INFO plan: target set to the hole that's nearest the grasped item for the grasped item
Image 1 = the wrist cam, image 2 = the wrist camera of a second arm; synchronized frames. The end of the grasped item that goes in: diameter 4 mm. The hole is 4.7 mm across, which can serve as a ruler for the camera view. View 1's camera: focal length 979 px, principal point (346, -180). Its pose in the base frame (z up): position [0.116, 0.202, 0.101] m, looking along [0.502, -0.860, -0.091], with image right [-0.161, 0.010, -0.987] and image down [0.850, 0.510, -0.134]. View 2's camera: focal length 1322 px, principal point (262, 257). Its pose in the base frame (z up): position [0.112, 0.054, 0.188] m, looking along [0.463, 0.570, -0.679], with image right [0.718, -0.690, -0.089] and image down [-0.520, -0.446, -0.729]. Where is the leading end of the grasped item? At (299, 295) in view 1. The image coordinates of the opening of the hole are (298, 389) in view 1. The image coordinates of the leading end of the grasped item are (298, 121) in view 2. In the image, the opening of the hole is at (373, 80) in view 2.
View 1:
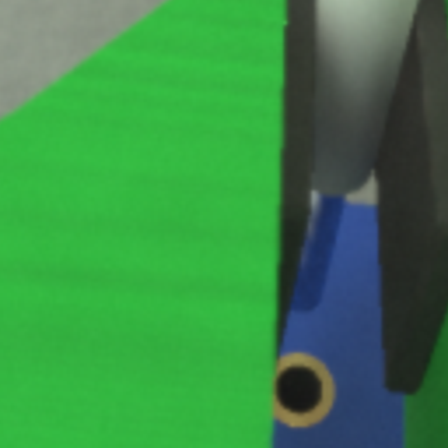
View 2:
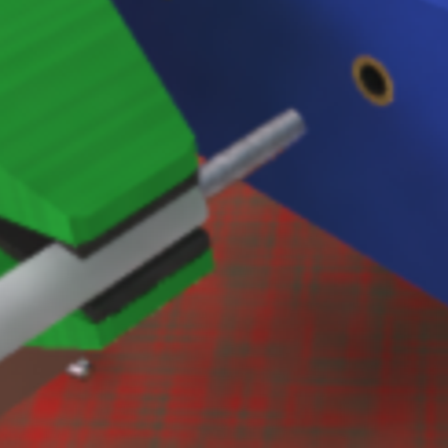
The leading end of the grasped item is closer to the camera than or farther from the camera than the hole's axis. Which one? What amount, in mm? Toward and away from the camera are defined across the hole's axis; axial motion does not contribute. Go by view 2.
Closer, 1.7 mm
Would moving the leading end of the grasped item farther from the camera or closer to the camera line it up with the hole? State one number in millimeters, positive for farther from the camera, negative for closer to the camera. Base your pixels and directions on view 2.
1.7
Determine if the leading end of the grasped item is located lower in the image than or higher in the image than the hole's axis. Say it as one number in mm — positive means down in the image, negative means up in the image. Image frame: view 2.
-0.9
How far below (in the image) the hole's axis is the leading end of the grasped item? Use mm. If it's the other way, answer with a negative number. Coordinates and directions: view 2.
-0.9
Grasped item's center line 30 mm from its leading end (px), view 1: (355, 47)
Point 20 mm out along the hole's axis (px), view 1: (330, 257)
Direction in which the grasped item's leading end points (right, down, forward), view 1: [-0.16, 0.85, 0.50]
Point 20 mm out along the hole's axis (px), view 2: (258, 156)
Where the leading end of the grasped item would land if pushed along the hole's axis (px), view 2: (375, 70)
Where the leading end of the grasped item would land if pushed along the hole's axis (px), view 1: (280, 382)
